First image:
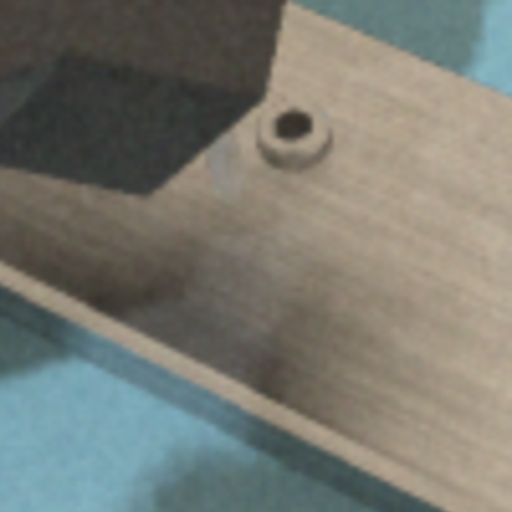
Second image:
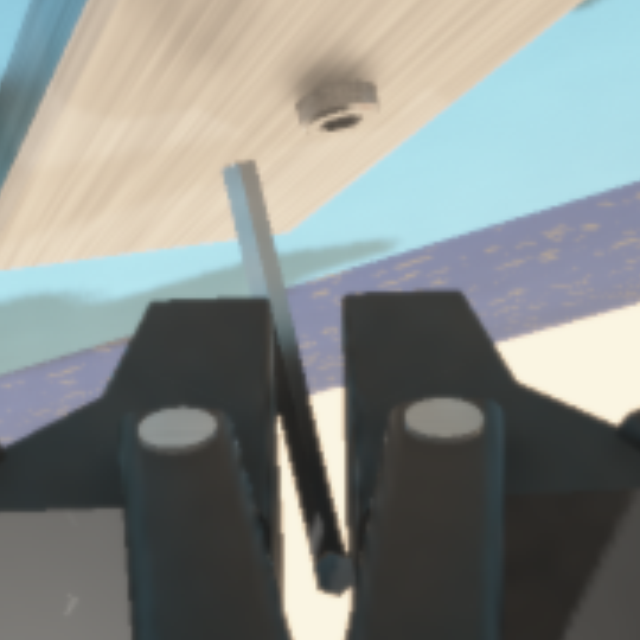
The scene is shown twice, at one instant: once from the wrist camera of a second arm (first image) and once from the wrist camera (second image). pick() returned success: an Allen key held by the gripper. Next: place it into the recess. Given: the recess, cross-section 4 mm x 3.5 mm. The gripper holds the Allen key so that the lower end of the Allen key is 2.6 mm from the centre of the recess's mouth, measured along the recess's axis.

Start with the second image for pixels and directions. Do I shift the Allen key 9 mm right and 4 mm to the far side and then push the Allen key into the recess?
No. Roll the Allen key 22° clockwise, as seen from its rear end. Then make that move, and push it straight in.
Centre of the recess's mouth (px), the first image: (292, 125)
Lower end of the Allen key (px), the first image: (230, 186)
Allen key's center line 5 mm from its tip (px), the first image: (222, 149)
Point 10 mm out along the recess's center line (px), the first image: (281, 53)
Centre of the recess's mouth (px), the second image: (341, 123)
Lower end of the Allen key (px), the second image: (238, 166)
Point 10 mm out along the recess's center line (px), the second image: (367, 241)
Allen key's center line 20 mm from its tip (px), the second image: (295, 410)
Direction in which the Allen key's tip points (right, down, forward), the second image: [-0.23, -0.97, 0.02]
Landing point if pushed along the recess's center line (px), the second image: (231, 134)
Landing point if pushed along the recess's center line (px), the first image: (233, 204)

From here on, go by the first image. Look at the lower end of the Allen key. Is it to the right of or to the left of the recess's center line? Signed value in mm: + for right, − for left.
-6

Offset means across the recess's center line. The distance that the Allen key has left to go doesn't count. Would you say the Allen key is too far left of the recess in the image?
Yes
